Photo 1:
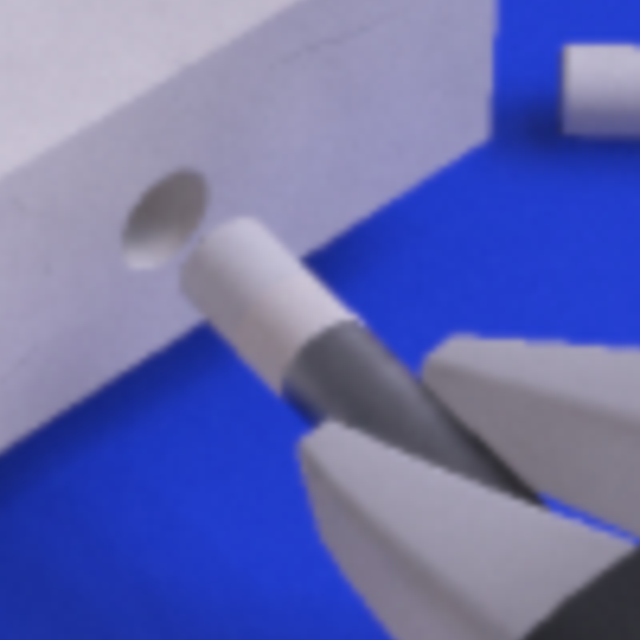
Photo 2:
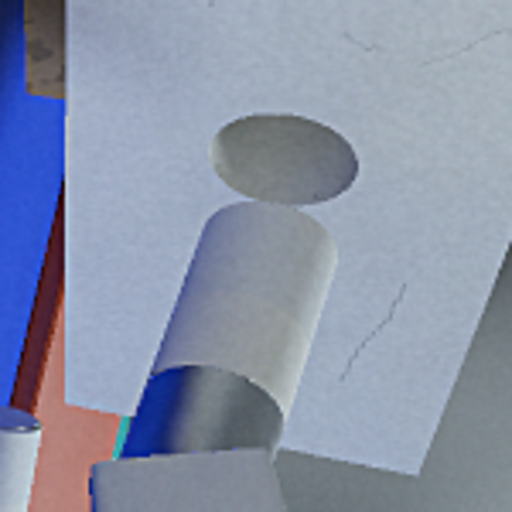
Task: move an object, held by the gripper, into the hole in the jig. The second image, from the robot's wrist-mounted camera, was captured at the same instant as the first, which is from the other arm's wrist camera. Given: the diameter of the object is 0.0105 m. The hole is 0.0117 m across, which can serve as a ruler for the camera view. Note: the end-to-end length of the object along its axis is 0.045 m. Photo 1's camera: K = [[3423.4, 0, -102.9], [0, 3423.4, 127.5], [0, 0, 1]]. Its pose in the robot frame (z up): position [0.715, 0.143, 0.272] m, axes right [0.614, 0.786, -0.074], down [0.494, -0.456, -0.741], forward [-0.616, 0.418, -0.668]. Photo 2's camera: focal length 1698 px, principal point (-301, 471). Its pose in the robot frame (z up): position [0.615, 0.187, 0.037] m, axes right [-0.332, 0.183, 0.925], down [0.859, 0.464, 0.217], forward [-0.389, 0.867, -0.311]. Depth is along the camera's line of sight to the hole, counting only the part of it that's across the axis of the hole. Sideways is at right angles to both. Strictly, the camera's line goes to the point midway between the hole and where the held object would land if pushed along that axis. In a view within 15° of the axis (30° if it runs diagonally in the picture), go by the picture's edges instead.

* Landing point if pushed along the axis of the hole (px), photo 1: (163, 215)
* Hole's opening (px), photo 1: (165, 219)
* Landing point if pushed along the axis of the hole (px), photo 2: (290, 161)
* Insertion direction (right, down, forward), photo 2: [0.33, -0.86, 0.39]
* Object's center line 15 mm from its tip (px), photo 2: (219, 391)
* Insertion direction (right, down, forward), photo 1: [-0.61, -0.49, 0.62]
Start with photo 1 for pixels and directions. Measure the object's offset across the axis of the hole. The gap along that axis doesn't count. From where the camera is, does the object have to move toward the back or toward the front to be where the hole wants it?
back
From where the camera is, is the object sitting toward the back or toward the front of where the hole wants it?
front
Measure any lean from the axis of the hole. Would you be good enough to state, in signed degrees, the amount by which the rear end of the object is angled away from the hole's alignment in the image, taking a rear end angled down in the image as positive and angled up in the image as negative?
+6.2°
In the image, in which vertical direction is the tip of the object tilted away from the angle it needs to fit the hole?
Up
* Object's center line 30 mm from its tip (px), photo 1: (412, 450)
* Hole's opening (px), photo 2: (282, 161)
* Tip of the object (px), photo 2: (270, 243)
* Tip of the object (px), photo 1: (219, 258)
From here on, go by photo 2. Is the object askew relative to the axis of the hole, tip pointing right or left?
Right
